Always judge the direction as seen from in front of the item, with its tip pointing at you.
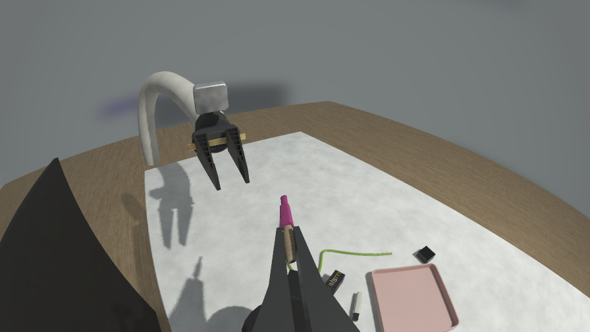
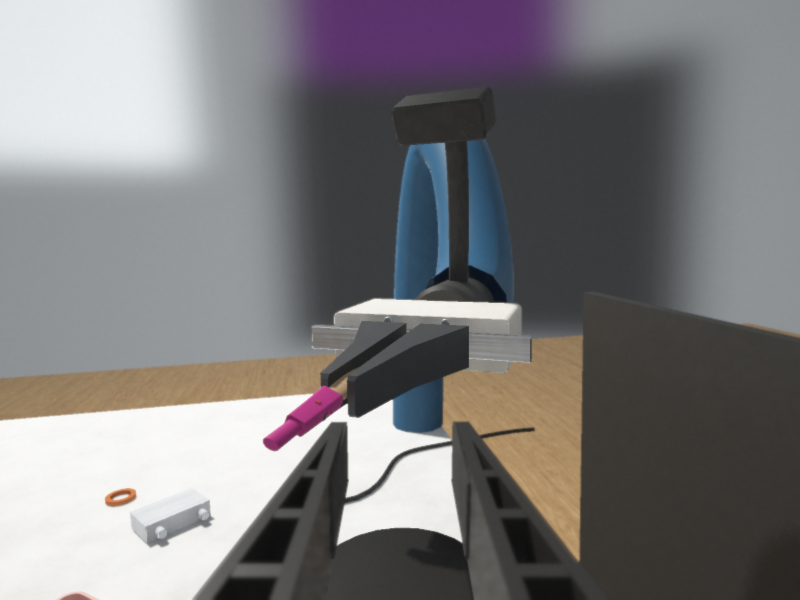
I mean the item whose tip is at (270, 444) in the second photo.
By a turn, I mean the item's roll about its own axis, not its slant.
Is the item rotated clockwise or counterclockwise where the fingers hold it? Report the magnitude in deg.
24 deg clockwise
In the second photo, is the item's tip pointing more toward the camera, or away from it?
toward
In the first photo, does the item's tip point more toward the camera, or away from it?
away
